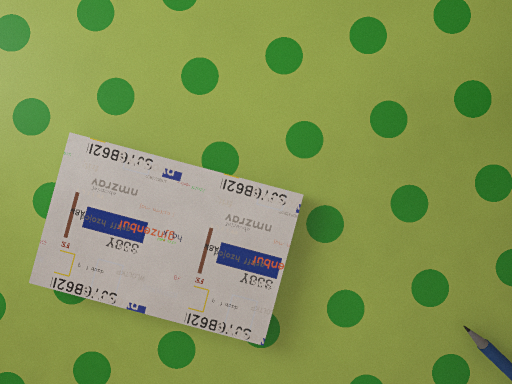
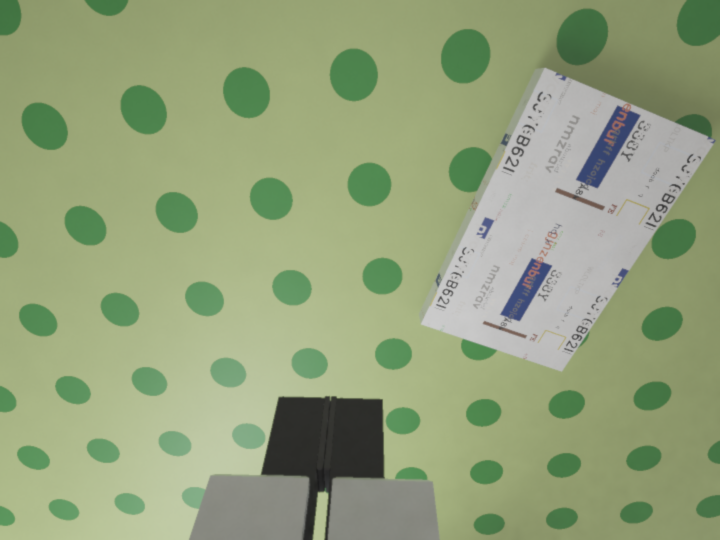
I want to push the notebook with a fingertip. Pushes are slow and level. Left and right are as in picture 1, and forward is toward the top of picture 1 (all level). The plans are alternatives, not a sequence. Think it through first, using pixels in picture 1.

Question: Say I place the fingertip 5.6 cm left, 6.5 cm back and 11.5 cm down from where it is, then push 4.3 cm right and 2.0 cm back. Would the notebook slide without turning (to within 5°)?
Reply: Center of mass: (168, 237)
Path: (31, 171) to (105, 205)
Looking along the push, its line passes 0.1 cm left of the center of mass.
That leaves almost no lever to turn it.
Answer: Yes

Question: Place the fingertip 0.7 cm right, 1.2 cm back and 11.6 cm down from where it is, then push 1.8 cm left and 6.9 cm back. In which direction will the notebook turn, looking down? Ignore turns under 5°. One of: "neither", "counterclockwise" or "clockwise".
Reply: Center of mass: (168, 237)
Path: (139, 80) to (108, 197)
Looking along the push, its line passes 4.0 cm right of the center of mass.
Pushing on the right turns it counterclockwise.
Answer: counterclockwise
